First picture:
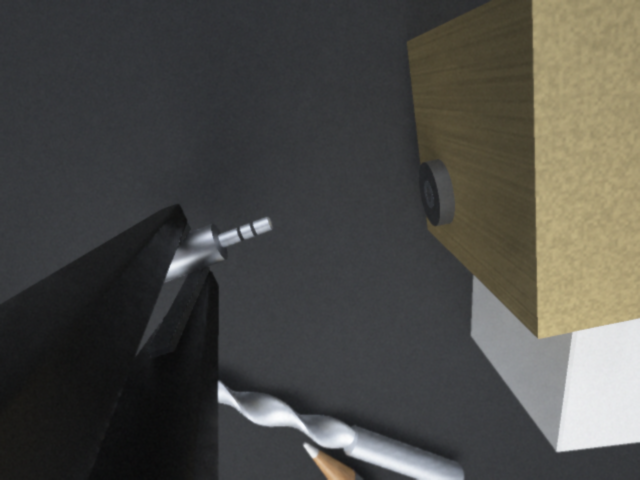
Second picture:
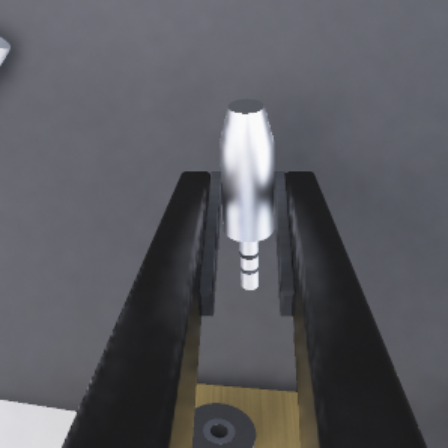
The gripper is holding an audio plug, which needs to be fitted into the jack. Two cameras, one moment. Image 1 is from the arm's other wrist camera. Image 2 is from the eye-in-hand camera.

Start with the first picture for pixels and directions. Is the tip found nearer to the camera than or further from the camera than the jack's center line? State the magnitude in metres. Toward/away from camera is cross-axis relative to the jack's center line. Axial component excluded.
0.0019 m nearer
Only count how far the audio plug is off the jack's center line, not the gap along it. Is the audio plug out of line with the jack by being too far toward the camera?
Yes
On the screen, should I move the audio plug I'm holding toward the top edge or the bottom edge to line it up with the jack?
bottom
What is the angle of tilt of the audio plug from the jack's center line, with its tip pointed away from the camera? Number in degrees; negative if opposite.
0
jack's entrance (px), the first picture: (428, 194)
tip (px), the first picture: (271, 222)
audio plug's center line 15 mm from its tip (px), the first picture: (215, 243)
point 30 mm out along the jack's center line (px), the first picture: (314, 218)
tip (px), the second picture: (249, 286)
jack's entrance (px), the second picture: (219, 431)
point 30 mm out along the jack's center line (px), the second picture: (235, 323)
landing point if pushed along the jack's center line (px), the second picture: (226, 436)
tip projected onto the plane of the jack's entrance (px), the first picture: (430, 189)
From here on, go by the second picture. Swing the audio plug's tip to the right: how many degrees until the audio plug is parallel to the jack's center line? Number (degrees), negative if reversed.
-8
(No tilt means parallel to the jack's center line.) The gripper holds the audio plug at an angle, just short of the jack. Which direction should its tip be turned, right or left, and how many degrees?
Left, 8 degrees
